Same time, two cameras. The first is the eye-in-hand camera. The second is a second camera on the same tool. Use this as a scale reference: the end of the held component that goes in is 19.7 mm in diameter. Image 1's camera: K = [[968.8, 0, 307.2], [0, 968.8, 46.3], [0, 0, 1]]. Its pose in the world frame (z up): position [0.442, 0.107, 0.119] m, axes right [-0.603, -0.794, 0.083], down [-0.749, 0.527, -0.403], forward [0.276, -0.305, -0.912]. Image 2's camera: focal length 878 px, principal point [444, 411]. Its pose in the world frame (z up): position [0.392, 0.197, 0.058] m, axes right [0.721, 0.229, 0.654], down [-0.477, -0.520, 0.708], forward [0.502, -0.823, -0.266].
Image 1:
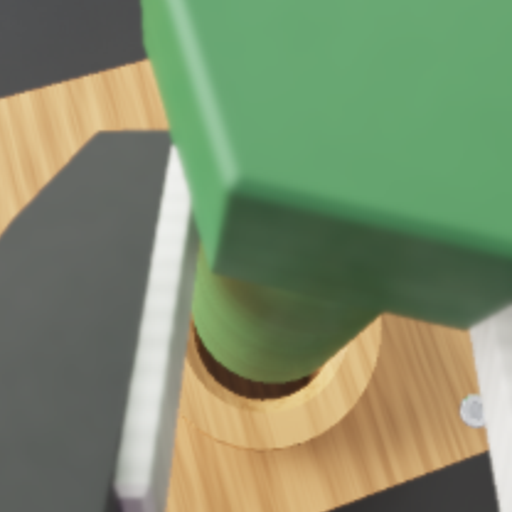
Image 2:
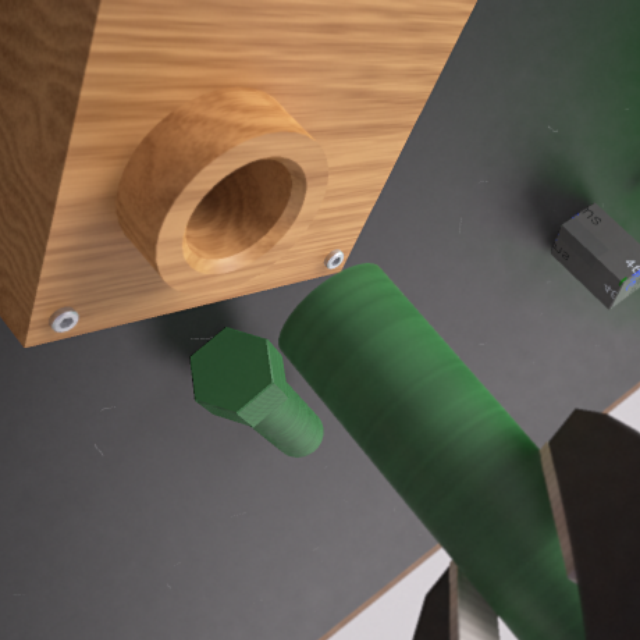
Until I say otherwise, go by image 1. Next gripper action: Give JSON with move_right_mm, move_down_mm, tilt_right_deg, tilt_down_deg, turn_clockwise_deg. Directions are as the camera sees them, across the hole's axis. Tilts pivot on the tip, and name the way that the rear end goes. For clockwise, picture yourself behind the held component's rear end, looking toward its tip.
{"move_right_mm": 0.0, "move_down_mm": 0.1, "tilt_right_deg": -3, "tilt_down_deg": 1, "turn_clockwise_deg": 0}
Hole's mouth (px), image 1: [265, 323]
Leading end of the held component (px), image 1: [273, 296]
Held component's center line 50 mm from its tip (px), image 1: [340, 167]
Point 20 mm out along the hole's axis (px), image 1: [272, 299]
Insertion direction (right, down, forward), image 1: [-0.08, 0.40, 0.91]
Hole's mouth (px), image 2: [246, 218]
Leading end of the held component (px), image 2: [331, 310]
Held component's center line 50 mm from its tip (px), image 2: [548, 566]
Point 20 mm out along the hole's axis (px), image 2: [324, 303]
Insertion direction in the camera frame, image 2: [-0.65, -0.71, 0.27]
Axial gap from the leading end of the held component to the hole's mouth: 21.6 mm
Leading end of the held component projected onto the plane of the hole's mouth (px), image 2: [247, 218]
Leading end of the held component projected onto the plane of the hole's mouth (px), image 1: [265, 322]
